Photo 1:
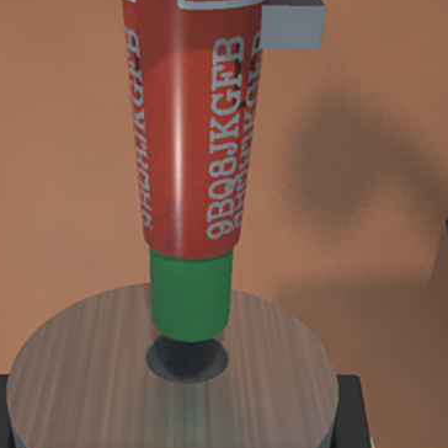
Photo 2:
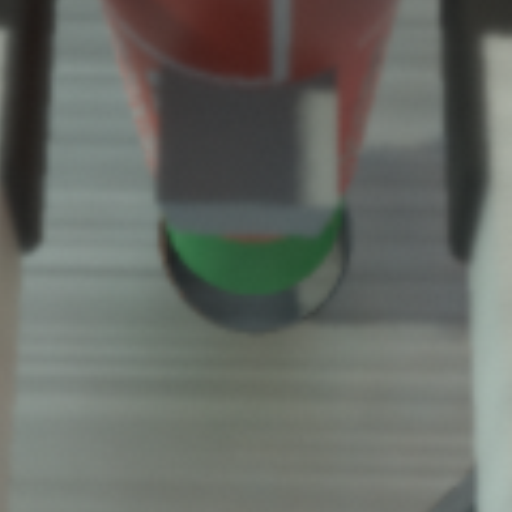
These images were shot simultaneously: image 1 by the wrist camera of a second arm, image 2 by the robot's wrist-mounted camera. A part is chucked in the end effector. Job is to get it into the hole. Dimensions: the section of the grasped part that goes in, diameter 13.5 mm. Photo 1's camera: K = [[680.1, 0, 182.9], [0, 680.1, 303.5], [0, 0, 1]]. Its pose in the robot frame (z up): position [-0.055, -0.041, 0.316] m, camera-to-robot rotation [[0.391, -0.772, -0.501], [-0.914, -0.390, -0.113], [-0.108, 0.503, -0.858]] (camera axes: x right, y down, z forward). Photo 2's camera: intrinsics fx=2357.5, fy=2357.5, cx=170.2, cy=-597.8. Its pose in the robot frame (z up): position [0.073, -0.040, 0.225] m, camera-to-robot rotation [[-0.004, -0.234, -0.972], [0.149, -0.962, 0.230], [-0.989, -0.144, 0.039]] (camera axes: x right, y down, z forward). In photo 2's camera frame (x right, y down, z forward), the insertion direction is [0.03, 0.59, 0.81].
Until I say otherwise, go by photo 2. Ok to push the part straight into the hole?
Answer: Yes. It's lined up and straight, so guide it straight in.
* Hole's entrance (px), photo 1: (187, 355)
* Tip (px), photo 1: (190, 318)
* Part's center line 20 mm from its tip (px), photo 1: (191, 215)
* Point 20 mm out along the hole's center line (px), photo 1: (188, 259)
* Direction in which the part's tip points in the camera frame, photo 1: [-0.01, 0.82, 0.58]
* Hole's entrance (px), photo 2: (255, 233)
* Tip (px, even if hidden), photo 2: (253, 205)
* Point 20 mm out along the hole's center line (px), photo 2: (254, 147)
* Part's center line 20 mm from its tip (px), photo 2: (251, 114)
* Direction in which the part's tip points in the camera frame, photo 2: [0.03, 0.59, 0.81]
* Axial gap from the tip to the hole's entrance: 0.0082 m
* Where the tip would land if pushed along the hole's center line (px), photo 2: (253, 238)
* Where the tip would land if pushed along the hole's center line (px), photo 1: (189, 355)
